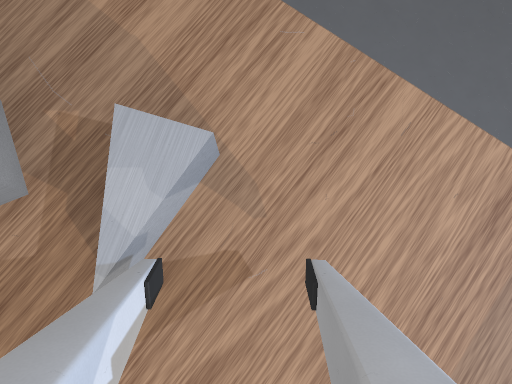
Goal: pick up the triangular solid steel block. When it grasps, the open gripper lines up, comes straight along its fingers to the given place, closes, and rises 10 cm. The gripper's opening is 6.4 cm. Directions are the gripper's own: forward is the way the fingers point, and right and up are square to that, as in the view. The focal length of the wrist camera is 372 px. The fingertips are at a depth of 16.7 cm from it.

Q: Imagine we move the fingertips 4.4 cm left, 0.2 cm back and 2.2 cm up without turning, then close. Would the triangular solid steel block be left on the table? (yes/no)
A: yes
